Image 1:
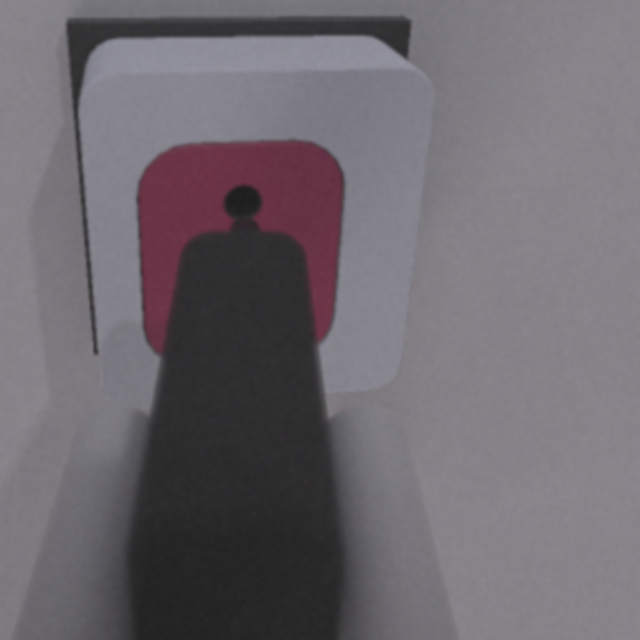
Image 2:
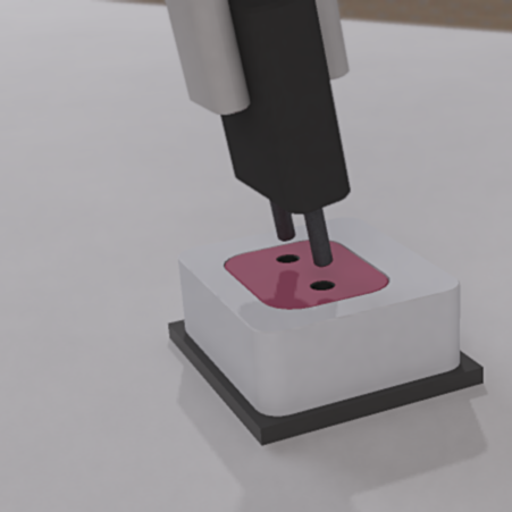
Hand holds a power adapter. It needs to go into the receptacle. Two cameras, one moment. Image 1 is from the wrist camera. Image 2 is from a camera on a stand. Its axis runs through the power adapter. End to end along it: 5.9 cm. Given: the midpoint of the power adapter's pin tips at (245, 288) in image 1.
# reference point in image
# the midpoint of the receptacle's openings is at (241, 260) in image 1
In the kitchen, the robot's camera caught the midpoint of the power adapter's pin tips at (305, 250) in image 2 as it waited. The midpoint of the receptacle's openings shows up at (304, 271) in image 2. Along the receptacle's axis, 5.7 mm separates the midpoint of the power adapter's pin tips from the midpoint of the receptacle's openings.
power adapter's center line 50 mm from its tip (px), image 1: (239, 586)
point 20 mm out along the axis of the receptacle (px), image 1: (263, 335)
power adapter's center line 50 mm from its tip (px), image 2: (258, 33)
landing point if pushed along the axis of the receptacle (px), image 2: (306, 274)
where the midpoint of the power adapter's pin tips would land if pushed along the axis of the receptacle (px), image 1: (240, 269)

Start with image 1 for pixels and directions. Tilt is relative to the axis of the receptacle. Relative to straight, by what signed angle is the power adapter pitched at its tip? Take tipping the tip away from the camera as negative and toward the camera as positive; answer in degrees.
-2°

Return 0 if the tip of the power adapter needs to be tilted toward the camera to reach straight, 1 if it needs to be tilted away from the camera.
0

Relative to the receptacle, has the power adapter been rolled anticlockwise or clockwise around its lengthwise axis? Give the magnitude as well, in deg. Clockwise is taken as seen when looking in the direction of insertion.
anticlockwise, 1°

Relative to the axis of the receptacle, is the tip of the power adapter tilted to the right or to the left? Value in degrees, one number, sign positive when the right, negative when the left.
8

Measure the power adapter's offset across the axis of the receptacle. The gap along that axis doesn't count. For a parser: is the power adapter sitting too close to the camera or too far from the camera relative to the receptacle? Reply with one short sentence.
It is too far from the camera.

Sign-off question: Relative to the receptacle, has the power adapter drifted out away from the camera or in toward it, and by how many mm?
Out away from the camera, 1.4 mm
